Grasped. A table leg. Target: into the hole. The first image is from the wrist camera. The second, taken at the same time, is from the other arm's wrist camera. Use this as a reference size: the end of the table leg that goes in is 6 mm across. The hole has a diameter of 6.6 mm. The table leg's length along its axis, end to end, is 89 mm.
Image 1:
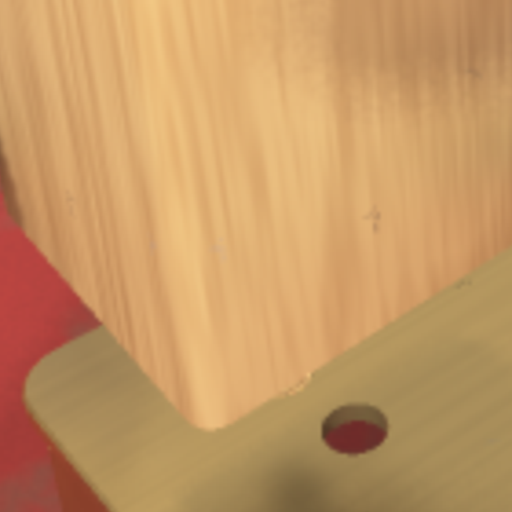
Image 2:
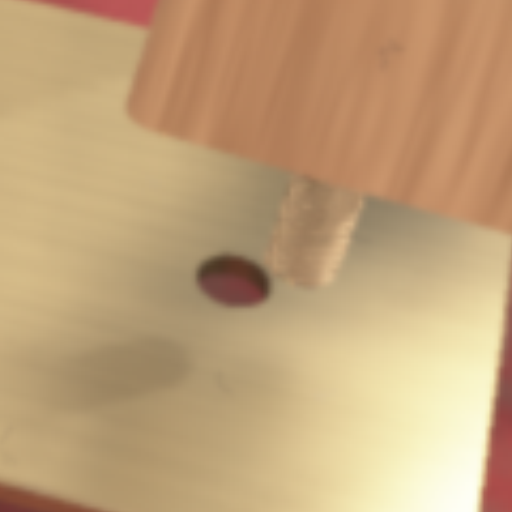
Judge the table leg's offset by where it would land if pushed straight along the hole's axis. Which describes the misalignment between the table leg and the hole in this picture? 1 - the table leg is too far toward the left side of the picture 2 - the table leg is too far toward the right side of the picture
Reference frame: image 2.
2

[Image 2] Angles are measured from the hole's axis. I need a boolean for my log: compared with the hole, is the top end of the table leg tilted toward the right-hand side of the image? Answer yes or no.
yes

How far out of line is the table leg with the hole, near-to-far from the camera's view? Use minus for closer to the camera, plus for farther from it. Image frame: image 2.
-4 mm

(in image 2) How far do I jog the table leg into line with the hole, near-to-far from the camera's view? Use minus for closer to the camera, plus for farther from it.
+4 mm

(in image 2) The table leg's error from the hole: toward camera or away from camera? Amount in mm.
Toward camera, 4 mm.

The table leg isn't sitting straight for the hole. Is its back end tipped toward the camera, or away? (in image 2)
Away

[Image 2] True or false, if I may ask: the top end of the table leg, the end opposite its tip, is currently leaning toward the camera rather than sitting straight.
False
